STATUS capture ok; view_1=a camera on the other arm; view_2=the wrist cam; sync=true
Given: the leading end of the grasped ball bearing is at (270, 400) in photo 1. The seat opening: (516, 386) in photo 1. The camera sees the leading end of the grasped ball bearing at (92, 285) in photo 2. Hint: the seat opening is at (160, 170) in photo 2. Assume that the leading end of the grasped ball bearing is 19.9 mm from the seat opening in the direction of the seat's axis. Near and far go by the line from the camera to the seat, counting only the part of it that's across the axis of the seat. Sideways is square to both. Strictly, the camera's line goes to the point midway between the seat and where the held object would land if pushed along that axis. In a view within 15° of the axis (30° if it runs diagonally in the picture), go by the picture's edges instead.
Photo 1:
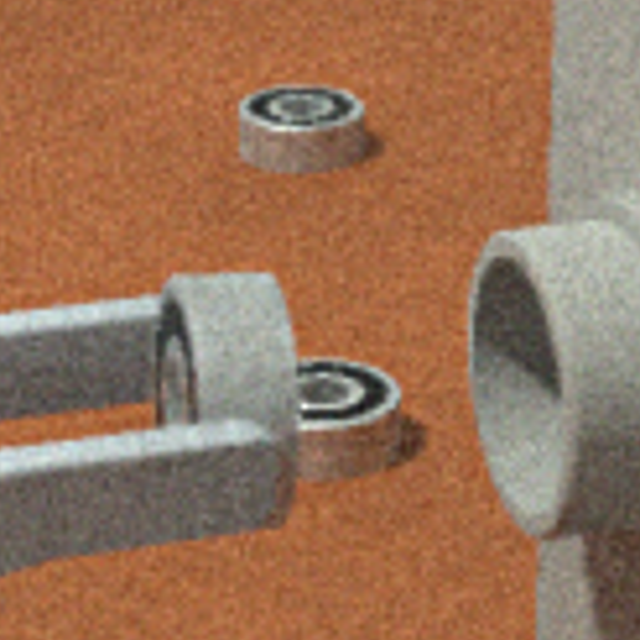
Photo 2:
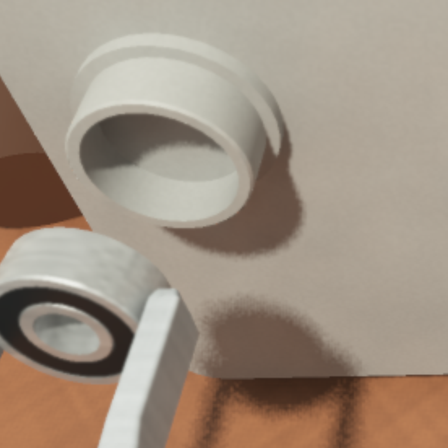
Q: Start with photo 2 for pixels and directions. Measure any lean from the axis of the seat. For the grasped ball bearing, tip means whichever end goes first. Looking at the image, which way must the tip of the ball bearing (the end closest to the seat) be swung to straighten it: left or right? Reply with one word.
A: left

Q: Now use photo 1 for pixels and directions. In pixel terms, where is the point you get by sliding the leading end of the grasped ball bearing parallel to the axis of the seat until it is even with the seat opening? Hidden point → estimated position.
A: (503, 369)

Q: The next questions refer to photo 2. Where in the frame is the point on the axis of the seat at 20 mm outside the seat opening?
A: (115, 285)

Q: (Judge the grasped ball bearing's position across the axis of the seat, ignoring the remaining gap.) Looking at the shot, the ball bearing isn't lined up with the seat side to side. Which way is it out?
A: Left

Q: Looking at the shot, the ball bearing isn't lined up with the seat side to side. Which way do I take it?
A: Right

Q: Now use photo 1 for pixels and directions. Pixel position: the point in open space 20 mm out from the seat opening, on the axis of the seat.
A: (279, 417)

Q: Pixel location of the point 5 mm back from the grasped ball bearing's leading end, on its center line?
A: (209, 403)

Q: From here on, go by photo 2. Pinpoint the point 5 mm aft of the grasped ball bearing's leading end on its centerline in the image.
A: (75, 316)

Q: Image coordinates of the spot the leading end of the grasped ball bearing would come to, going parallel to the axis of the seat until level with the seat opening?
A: (138, 170)

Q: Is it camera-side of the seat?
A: No.

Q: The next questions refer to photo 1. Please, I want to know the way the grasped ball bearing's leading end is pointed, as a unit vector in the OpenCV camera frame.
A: [0.97, -0.04, 0.22]
